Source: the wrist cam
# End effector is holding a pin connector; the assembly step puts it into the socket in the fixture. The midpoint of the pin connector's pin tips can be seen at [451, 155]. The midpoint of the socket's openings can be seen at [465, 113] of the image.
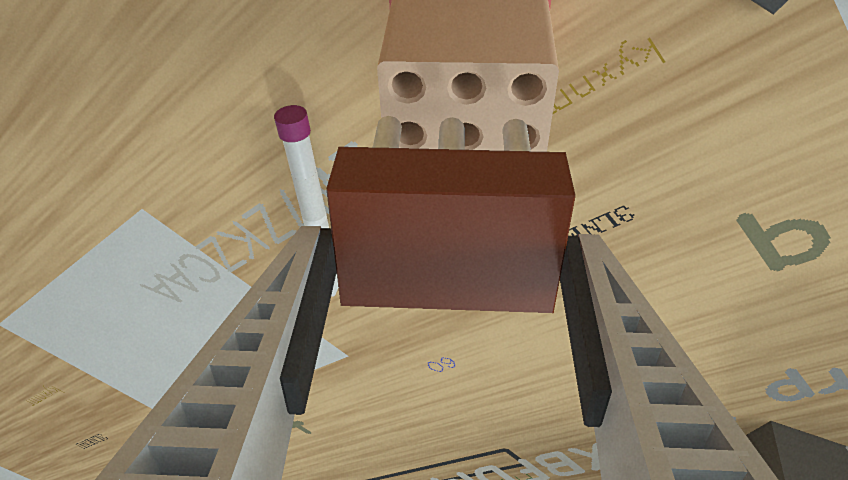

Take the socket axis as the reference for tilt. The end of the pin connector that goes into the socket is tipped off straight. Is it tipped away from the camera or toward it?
away
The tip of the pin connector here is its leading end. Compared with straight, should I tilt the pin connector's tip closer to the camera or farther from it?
Closer to the camera.
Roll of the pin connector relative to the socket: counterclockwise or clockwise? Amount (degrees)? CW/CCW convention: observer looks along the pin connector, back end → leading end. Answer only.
clockwise, 0.8°
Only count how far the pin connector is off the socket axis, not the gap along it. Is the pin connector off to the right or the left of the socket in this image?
The left
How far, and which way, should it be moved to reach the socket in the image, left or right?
2.6 mm right
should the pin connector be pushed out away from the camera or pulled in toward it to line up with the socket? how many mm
pulled in toward the camera, 2.2 mm
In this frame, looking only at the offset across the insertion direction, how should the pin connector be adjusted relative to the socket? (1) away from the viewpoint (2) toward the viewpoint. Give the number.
2
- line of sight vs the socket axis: 35.0°
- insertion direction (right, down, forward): [0.06, -0.72, 0.69]
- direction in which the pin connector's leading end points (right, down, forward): [0.05, -0.64, 0.77]
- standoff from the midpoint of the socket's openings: 11.2 mm
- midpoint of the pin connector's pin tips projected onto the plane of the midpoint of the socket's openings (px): [453, 121]
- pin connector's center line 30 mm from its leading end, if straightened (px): [444, 269]
